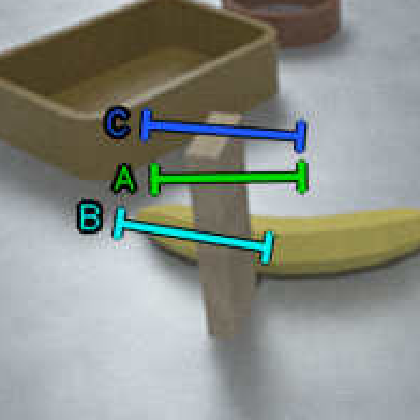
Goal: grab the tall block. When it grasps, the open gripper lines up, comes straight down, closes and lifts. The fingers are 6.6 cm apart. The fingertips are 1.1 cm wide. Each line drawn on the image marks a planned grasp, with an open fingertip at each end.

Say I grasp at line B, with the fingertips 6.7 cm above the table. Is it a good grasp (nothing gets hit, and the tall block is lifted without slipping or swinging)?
No
